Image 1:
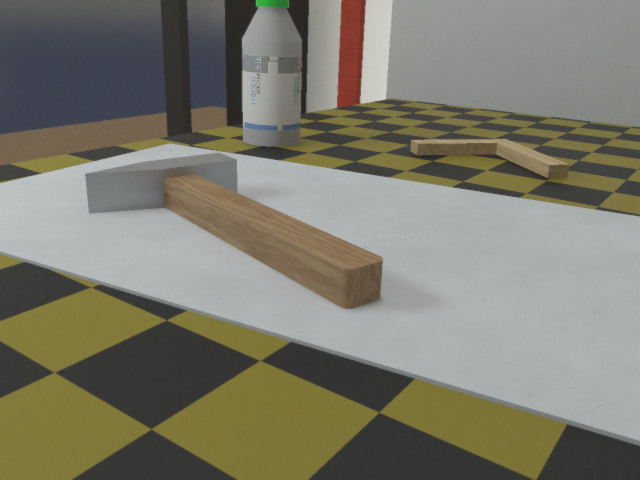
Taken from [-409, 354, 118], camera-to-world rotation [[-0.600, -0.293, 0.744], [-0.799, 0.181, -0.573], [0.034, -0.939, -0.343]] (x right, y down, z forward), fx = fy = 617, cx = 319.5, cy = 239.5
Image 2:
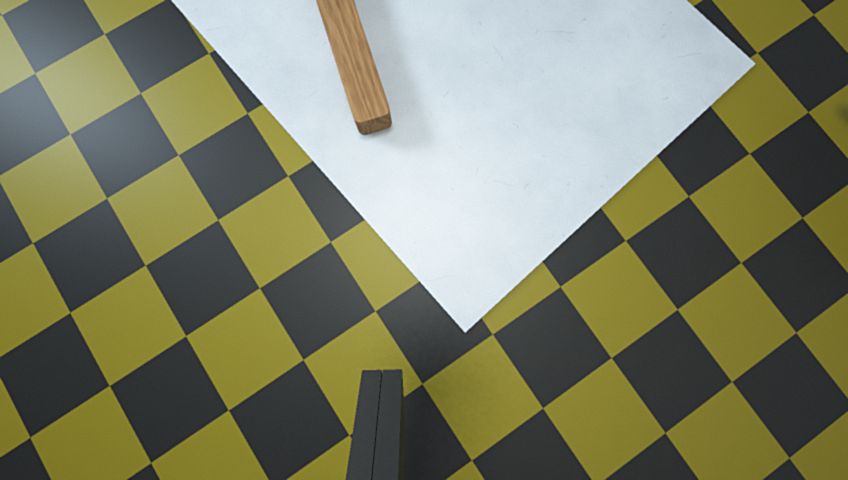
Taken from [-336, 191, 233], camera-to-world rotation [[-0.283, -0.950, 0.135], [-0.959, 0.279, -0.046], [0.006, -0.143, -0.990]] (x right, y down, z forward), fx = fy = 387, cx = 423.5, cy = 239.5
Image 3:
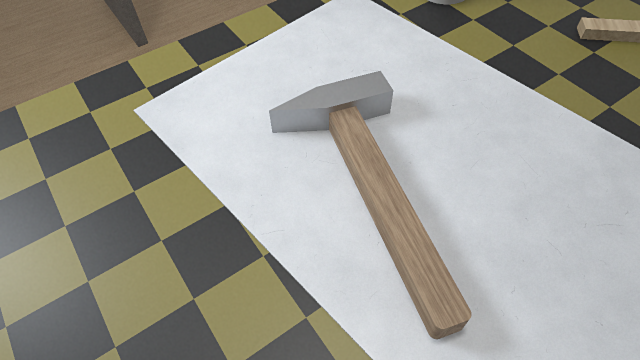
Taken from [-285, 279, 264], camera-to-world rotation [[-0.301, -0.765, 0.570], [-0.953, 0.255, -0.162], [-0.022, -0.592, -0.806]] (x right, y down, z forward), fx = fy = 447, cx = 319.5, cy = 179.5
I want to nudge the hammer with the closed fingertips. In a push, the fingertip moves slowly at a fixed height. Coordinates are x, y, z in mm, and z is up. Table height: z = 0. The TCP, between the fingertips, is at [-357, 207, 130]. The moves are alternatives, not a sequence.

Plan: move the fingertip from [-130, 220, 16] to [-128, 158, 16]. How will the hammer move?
It slides, and turns counterclockwise by about 30° (seen from above).

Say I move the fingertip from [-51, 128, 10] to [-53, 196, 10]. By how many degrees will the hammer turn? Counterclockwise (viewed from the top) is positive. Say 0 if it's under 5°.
0

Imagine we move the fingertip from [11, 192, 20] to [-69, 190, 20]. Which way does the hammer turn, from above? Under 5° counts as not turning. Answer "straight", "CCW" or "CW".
straight

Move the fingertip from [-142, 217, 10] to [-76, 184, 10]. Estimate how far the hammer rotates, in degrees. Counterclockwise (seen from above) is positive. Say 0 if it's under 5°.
33

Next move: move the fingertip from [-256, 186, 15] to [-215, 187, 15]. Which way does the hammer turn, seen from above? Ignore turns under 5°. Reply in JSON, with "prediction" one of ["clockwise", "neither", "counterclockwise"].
{"prediction": "neither"}
